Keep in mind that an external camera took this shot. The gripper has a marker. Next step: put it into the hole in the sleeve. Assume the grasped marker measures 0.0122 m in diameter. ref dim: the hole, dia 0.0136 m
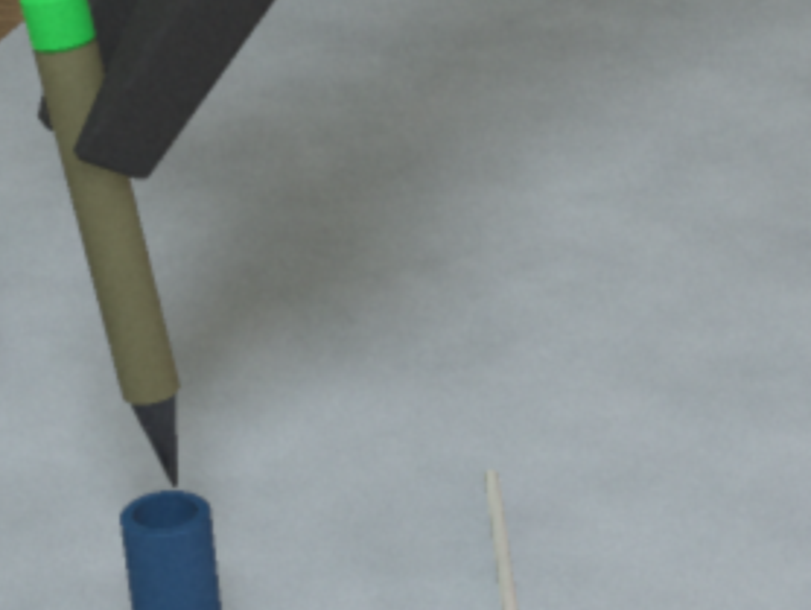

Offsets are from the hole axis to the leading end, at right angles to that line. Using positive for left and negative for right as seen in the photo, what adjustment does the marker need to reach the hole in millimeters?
+3 mm

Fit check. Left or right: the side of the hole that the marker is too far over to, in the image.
Right

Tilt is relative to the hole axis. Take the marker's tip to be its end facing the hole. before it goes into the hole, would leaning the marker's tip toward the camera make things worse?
yes

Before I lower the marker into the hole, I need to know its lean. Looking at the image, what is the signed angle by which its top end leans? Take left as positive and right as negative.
7°

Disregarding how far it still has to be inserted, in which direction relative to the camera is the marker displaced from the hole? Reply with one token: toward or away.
away

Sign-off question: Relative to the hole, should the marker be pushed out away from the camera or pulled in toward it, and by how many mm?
In toward the camera, 8 mm
